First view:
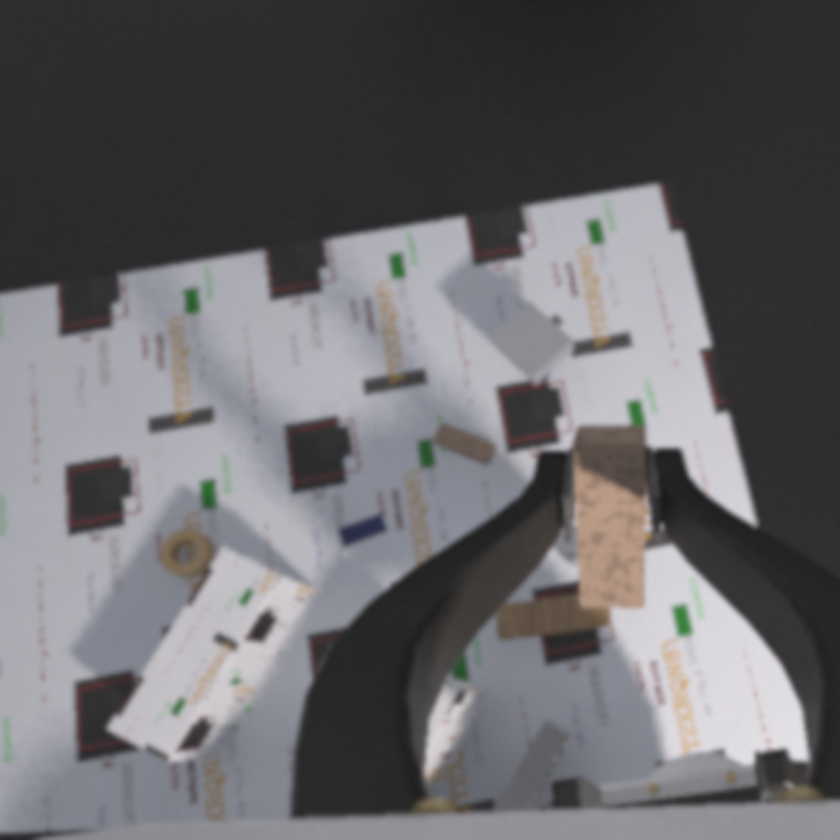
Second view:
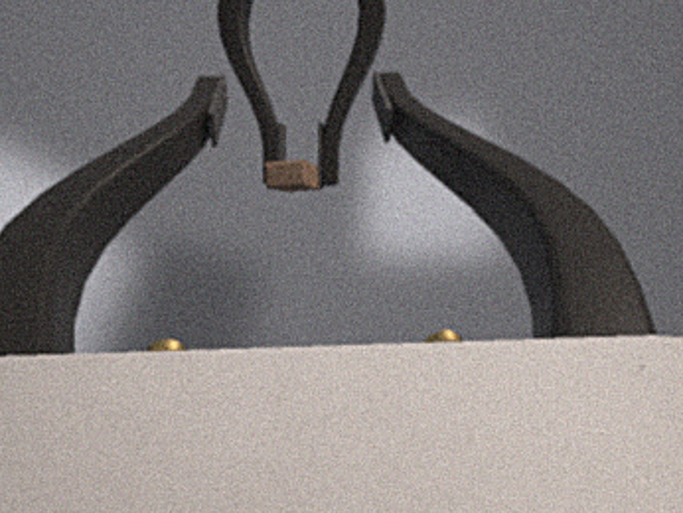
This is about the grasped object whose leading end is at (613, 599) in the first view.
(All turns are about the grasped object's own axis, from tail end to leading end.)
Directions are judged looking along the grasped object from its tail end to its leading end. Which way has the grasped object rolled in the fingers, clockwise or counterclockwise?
clockwise

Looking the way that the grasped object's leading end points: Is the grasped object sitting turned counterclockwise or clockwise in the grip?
clockwise
